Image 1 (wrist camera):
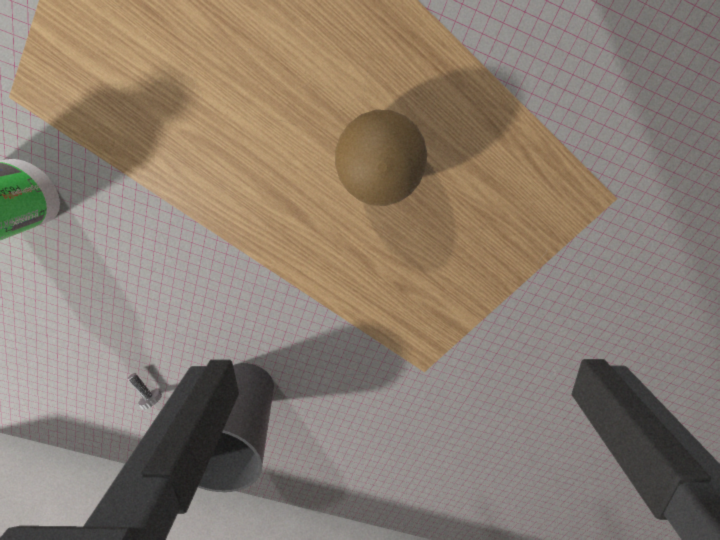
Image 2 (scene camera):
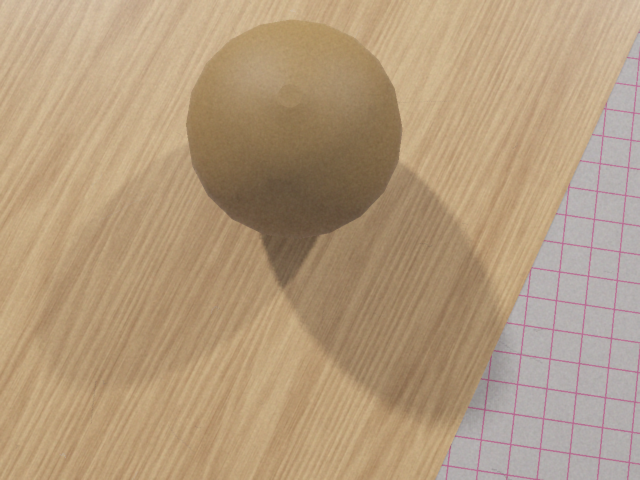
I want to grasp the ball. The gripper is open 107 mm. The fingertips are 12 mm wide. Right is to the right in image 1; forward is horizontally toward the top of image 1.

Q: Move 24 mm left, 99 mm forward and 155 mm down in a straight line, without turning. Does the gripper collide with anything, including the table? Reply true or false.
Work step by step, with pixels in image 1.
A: Path of the gripper's tip: (403, 377) to (348, 61)
Height above the table: 229 mm to 74 mm
Nothing is in the way.
Answer: false
